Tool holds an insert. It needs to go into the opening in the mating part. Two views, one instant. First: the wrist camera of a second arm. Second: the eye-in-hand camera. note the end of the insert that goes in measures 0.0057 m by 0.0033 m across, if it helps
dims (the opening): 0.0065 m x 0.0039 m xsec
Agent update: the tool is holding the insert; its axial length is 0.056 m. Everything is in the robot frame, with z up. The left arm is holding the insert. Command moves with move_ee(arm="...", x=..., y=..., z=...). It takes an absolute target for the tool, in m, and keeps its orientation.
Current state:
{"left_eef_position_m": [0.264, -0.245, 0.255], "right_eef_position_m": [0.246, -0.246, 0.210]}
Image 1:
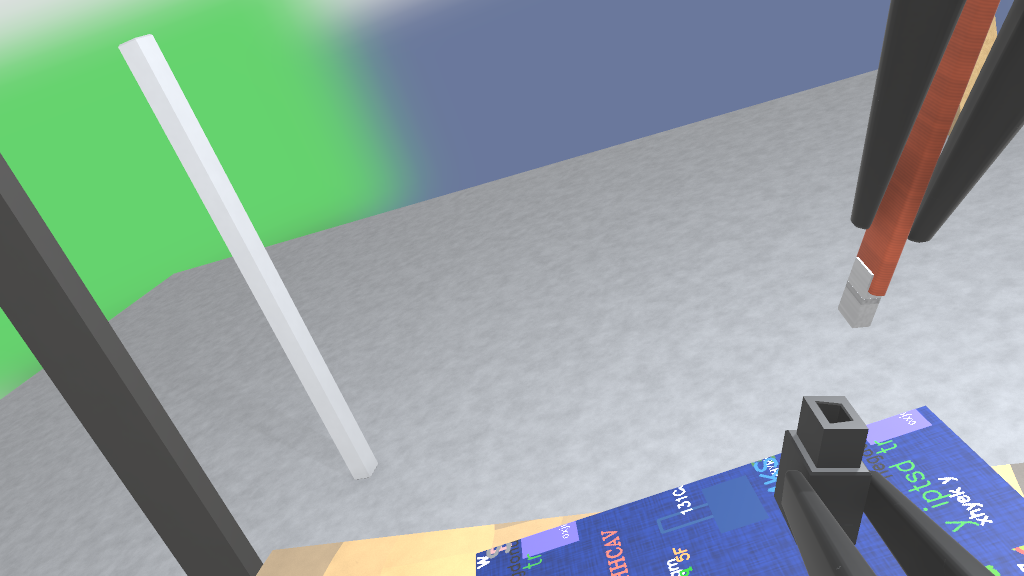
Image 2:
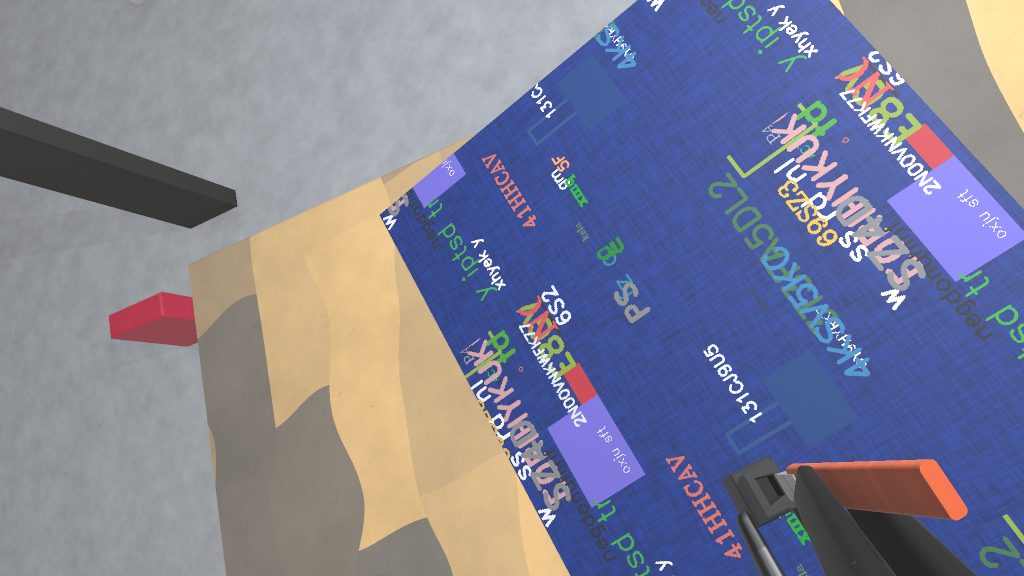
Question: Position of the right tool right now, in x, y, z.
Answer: [0.246, -0.246, 0.210]
